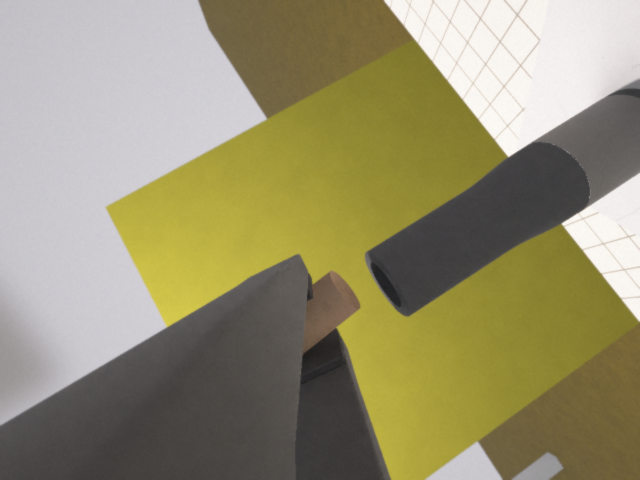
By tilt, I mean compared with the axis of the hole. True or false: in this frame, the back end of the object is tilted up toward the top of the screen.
False

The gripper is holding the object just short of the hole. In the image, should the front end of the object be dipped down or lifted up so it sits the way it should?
down

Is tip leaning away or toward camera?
toward

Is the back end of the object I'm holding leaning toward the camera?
No.

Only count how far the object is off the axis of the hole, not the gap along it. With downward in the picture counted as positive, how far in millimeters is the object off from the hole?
-4.4 mm

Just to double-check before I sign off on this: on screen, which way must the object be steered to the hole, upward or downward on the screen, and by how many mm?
Downward, 4.4 mm

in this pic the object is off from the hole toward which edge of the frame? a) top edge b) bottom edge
a

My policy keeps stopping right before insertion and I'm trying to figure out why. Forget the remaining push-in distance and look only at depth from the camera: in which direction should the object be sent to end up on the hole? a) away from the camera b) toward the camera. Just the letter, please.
a

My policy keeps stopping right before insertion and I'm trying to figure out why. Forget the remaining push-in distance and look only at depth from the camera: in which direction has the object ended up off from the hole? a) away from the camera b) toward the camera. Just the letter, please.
b
